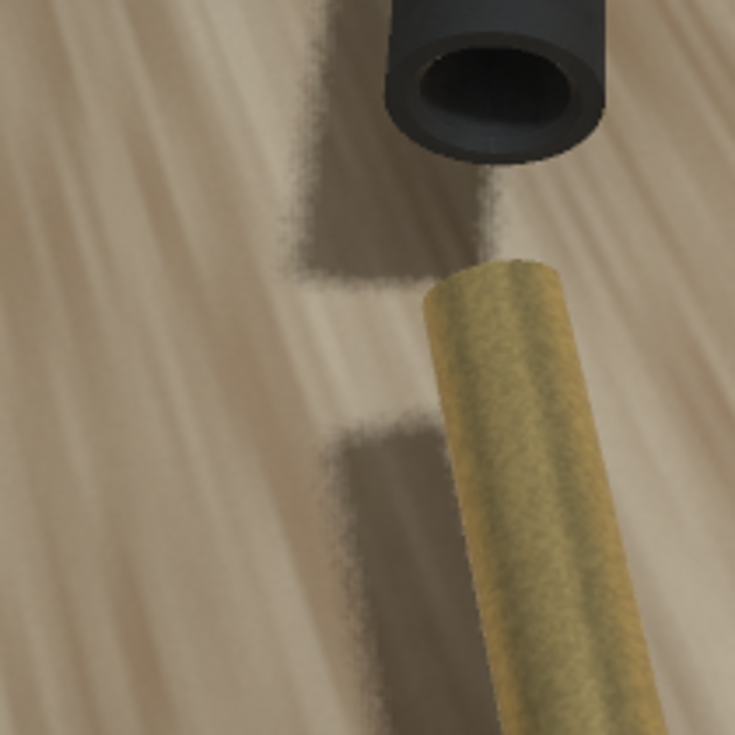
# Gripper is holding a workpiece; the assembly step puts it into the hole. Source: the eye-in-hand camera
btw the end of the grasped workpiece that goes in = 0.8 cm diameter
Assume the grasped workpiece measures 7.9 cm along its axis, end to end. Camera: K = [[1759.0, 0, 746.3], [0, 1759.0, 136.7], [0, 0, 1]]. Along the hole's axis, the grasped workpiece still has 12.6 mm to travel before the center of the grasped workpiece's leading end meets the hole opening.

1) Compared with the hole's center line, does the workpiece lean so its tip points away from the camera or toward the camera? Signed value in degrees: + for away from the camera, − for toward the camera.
-4
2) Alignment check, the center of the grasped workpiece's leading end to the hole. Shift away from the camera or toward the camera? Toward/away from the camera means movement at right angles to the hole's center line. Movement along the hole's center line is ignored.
toward
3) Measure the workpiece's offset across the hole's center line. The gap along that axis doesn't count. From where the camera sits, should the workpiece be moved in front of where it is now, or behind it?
in front
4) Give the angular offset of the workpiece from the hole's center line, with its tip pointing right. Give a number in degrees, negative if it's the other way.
-13
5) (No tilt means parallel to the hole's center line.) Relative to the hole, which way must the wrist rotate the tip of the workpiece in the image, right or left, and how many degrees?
Right, 13 degrees
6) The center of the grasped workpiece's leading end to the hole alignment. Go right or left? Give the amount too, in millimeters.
left, 0.3 mm
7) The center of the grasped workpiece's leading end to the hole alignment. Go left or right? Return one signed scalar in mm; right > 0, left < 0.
-0.3
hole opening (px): (495, 102)
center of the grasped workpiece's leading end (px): (492, 295)
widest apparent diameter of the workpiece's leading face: 142 px
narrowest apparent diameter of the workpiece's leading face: 63 px
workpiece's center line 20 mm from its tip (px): (564, 635)
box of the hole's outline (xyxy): [419, 54, 570, 146]
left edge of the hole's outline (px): (419, 98)
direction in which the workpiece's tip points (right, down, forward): [-0.26, -0.83, 0.50]
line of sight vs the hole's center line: 52°
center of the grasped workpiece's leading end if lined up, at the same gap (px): (487, 279)
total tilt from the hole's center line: 13°
